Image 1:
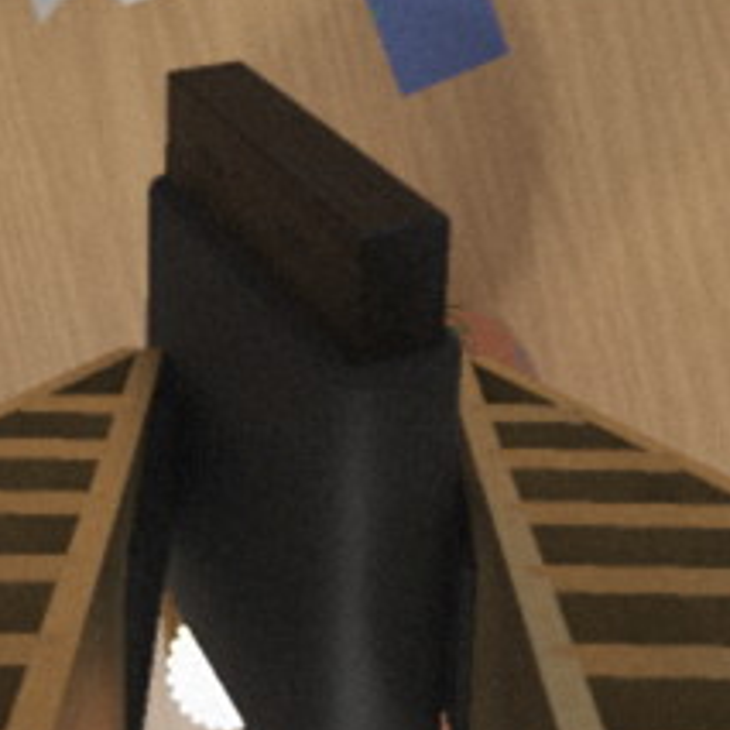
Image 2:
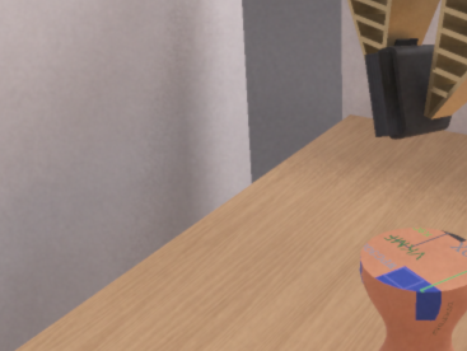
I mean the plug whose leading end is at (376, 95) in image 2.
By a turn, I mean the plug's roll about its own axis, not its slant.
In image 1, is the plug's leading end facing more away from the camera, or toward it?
Toward

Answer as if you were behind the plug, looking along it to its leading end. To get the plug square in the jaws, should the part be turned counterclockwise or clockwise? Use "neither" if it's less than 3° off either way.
Counterclockwise
